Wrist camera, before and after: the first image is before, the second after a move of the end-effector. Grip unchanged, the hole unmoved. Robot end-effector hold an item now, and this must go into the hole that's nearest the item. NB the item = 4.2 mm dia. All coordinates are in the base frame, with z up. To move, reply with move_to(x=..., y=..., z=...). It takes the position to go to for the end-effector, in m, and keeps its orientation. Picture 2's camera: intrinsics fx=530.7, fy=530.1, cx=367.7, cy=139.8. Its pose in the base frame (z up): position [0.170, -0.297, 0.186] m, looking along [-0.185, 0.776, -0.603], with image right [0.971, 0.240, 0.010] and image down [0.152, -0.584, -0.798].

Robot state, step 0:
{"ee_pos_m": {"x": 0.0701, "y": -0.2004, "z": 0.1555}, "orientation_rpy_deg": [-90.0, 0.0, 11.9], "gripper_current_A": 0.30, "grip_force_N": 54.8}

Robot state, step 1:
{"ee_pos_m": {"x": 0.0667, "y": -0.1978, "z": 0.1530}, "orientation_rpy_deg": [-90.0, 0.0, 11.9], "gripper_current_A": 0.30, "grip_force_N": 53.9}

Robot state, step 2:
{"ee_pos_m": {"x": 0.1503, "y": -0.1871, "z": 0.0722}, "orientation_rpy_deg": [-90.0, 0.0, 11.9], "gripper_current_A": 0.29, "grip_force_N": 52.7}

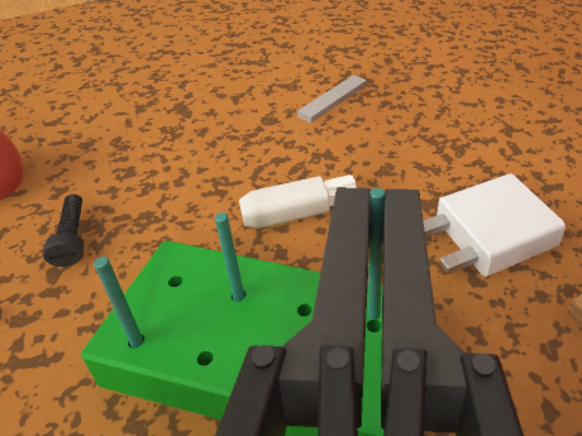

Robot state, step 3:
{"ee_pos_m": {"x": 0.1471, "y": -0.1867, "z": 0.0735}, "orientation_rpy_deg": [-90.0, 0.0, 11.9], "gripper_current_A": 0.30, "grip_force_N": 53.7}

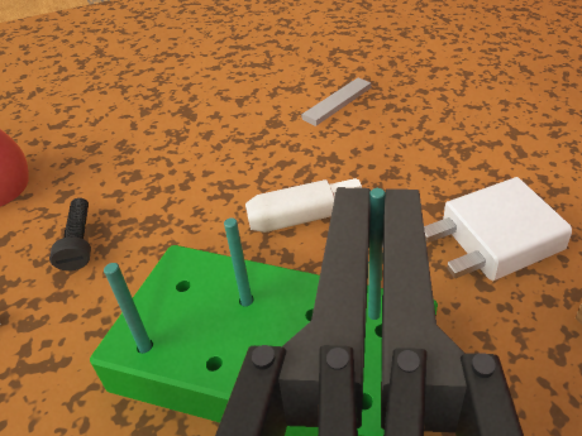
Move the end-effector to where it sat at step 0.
move_to(x=0.0701, y=-0.2004, z=0.1555)
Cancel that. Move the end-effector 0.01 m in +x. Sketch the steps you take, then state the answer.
Now at {"x": 0.1471, "y": -0.1867, "z": 0.0735}
Move by {"x": 0.0100, "y": 0.0000, "z": 0.0000}
x: 0.1471 + 0.0100 = 0.1571
y: -0.1867 + 0.0000 = -0.1867
z: 0.0735 + 0.0000 = 0.0735
So: move_to(x=0.1571, y=-0.1867, z=0.0735)
